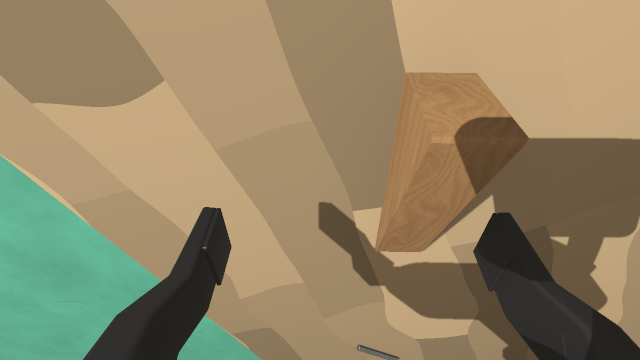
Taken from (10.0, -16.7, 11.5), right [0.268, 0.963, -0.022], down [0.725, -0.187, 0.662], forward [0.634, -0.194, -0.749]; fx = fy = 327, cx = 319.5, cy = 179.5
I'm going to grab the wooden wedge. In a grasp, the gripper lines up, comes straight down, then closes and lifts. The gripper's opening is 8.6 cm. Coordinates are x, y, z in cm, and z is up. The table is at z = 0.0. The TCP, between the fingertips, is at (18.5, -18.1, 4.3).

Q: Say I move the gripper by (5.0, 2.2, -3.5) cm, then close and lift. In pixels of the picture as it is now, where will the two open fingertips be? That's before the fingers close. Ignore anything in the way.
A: (327, 230) and (499, 234)

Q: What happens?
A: It's held firmly, and lifts cleanly.

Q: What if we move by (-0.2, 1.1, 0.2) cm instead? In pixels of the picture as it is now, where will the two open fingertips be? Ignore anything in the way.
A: (252, 223) and (521, 228)
